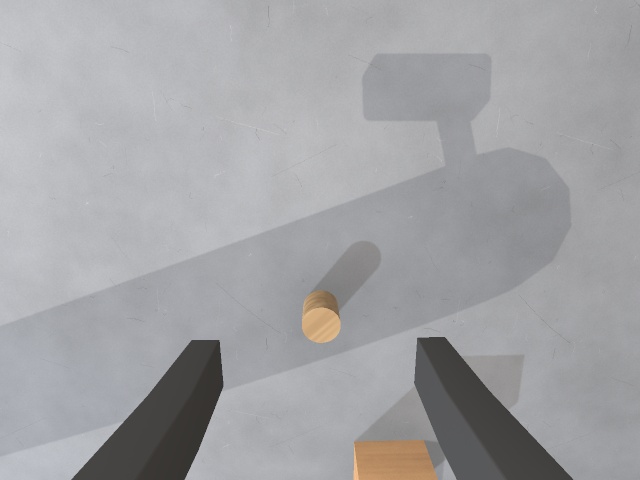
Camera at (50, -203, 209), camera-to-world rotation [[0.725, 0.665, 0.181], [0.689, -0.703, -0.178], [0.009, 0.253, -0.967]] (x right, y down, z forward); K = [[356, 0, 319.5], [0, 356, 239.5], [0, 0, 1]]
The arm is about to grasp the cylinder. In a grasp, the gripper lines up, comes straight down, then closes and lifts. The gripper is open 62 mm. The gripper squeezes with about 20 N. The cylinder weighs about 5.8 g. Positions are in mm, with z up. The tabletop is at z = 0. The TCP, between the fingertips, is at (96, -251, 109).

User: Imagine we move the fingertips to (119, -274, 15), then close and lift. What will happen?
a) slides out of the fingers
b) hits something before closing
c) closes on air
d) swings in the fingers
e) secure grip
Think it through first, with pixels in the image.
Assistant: Open fingertips: (268, 319) and (372, 318)
Their height above the table: 15 mm
Way in: clear.
The fingers overlap it by 9 mm from their tips.
Width at the pads: 21 mm
Once gripped, the pads press on it head-on.
Weight: about 5.8 g
Center of mass: (321, 315), 1 mm horizontally from the middle of where it's gripped
The pads can hold that.
Answer: e
